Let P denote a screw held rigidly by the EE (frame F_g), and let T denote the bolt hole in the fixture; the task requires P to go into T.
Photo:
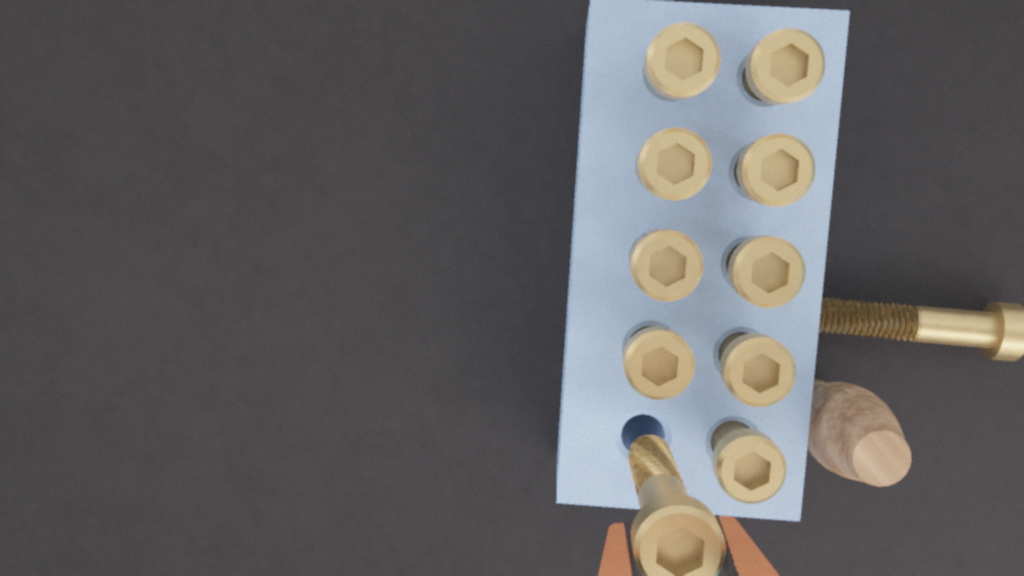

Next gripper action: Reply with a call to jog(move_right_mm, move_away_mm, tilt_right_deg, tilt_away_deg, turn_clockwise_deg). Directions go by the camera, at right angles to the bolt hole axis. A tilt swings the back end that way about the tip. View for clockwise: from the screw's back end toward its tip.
jog(0.0, -0.1, 0, 0, 0)
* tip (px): (649, 455)
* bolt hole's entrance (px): (643, 437)
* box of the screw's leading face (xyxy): [628, 434, 670, 475]
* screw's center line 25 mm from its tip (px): (660, 489)
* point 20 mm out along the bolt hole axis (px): (651, 460)
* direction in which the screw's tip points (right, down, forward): [0.05, -0.11, 0.99]
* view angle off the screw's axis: 17°
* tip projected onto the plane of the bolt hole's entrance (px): (643, 437)
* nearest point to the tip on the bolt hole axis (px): (649, 454)
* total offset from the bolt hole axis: 0.1 mm
